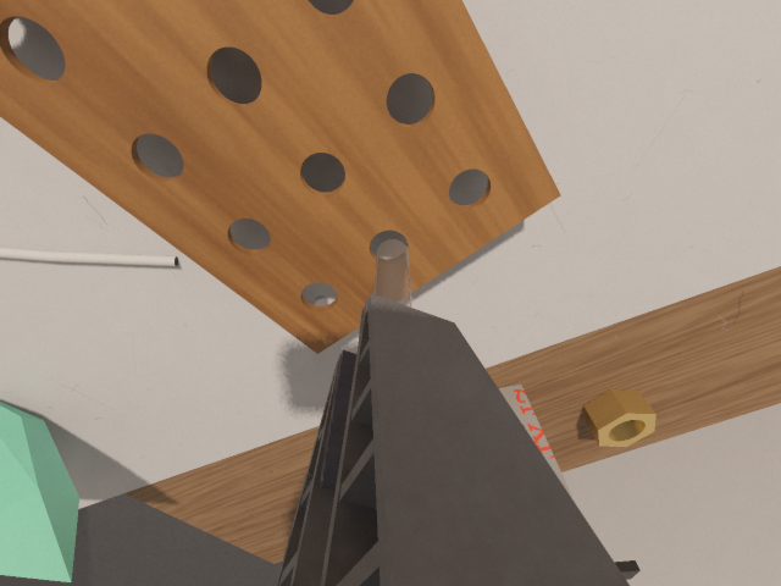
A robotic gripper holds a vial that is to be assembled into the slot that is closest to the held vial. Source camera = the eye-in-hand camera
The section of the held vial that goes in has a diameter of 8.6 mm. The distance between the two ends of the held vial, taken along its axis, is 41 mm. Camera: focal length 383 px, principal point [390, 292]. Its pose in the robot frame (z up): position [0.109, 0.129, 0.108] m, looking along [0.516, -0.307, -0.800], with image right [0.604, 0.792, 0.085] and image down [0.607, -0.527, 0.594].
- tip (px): [392, 252]
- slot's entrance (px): [388, 247]
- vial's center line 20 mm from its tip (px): [392, 296]
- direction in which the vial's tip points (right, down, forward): [0.01, -0.58, 0.81]
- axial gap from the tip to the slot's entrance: 2 mm
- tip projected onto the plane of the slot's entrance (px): [392, 248]
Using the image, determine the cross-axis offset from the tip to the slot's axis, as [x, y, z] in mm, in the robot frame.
[-0.9, -0.5, 0.0]
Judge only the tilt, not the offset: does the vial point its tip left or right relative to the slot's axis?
right
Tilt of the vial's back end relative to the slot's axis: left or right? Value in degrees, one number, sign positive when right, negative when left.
-5
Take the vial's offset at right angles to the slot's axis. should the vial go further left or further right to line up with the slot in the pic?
further left
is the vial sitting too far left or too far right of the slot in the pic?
too far right
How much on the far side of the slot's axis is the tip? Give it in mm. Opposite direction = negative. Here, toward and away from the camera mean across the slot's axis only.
1
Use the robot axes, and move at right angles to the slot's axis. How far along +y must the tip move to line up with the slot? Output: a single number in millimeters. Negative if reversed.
-1
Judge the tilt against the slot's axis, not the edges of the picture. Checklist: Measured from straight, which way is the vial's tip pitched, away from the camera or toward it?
The tip is pitched 2° away from the camera.
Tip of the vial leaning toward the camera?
No
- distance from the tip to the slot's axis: 1 mm
